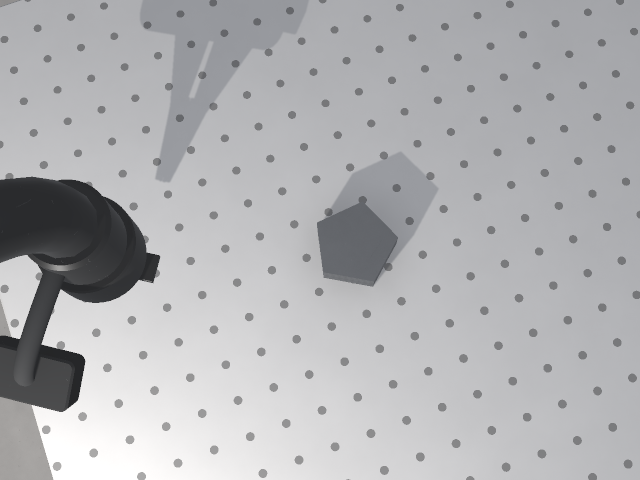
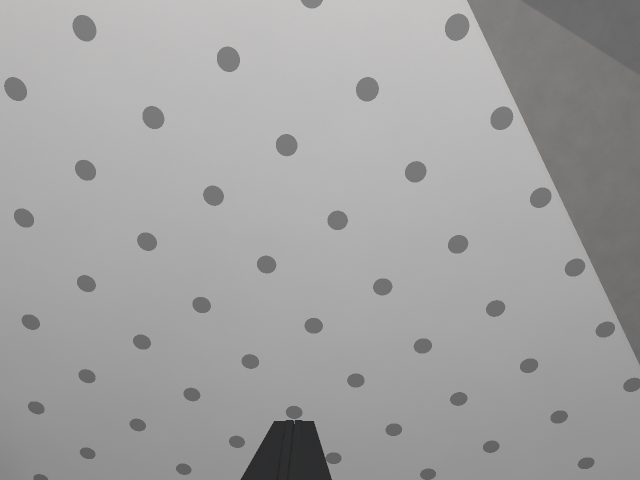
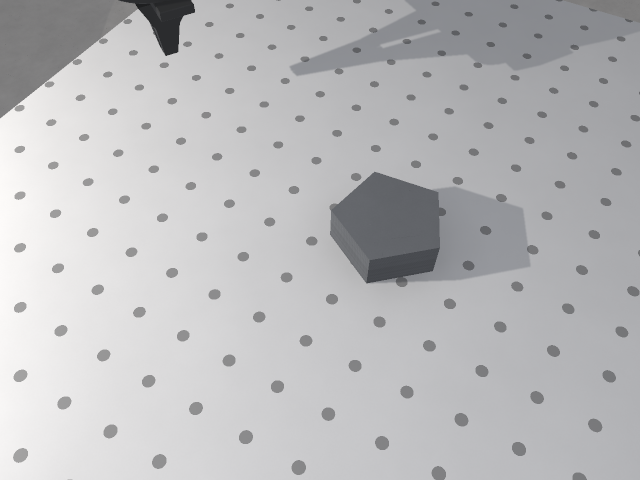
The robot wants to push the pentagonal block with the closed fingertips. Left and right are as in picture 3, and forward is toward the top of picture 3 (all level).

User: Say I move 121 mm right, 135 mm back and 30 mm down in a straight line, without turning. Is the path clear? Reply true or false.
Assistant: false
